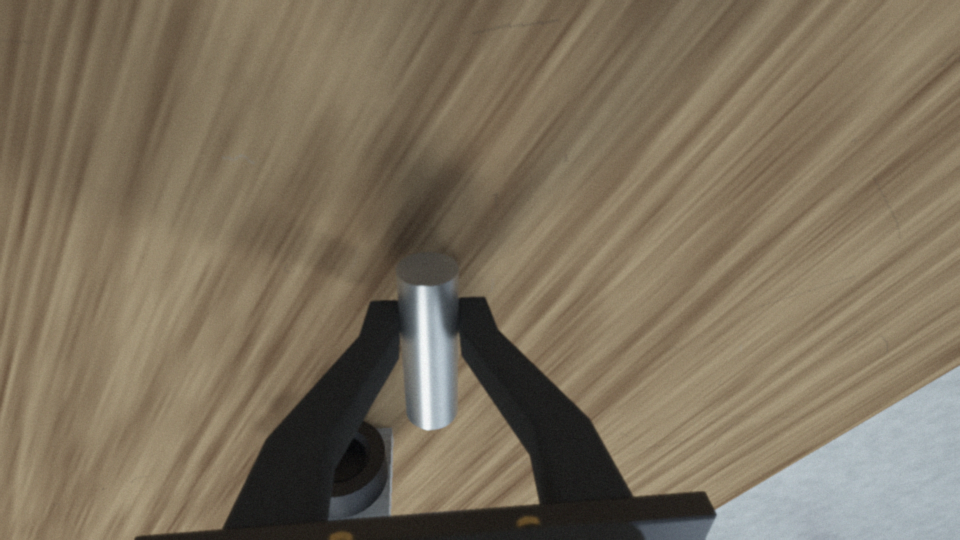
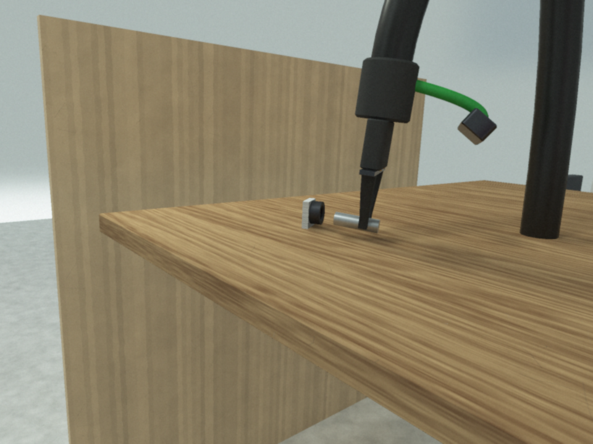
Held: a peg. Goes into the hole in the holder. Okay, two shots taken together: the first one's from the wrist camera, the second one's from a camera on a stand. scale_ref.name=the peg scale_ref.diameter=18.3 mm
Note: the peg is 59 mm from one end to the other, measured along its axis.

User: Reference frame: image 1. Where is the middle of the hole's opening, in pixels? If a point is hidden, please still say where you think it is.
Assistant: [340, 455]
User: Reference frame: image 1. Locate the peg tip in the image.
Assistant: [432, 408]
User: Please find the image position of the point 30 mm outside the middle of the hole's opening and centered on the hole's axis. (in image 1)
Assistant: [329, 406]
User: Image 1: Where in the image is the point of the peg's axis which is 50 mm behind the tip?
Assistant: [428, 294]
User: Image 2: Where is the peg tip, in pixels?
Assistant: [335, 218]
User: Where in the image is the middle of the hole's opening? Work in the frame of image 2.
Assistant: [322, 213]
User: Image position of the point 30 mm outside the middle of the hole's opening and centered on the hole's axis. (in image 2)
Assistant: [342, 215]
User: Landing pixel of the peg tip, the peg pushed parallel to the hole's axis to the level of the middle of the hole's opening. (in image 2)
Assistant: [315, 216]
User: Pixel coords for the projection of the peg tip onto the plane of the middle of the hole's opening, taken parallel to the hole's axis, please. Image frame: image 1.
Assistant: [433, 451]
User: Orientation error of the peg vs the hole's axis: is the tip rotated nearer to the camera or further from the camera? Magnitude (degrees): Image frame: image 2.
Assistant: Nearer, 1°
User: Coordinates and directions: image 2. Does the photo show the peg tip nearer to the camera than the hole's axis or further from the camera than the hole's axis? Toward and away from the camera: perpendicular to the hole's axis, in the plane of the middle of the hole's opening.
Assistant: Nearer
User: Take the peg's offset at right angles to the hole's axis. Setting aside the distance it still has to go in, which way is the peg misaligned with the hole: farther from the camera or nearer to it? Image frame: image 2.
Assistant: Nearer
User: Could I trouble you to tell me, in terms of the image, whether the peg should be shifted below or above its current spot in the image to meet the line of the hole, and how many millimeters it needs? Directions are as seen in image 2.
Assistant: Above, 5.6 mm
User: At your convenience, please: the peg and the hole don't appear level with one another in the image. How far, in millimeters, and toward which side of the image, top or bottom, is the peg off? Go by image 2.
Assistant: Toward the bottom, 5.6 mm
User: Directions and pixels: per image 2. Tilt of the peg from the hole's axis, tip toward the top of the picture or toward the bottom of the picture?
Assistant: Up
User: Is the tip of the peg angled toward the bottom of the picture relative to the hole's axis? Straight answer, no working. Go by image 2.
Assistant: No
